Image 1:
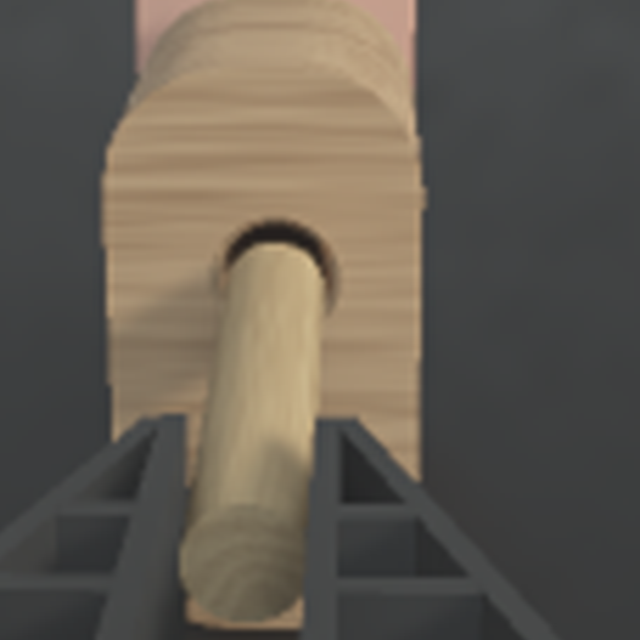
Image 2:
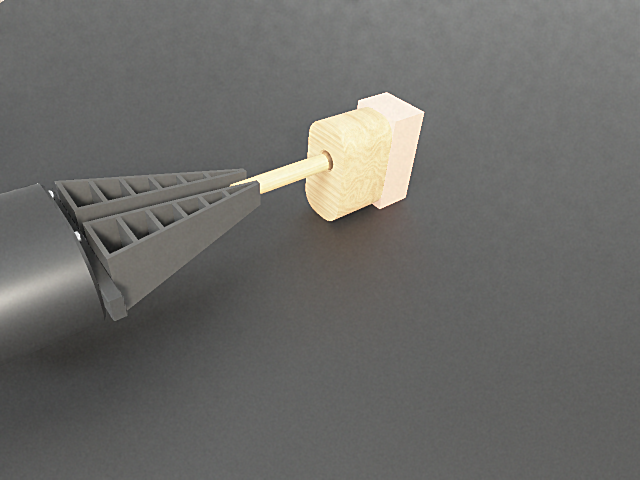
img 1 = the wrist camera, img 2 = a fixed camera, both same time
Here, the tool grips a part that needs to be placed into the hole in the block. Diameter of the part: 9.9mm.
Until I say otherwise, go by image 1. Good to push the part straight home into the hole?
Yes. It's lined up and straight, so slide it straight in.
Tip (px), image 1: (274, 289)
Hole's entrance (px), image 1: (274, 280)
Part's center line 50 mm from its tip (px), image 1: (251, 508)
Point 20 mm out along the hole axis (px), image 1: (267, 353)
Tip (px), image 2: (323, 162)
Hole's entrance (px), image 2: (325, 160)
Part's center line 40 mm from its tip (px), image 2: (265, 182)
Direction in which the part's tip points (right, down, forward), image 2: [0.78, -0.35, 0.51]
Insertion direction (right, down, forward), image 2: [0.78, -0.35, 0.51]
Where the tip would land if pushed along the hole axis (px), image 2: (325, 161)
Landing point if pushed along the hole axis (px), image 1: (275, 283)
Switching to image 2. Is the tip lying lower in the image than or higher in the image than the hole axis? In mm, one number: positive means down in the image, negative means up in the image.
0.2
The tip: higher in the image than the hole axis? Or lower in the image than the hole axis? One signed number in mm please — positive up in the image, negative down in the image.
-0.2
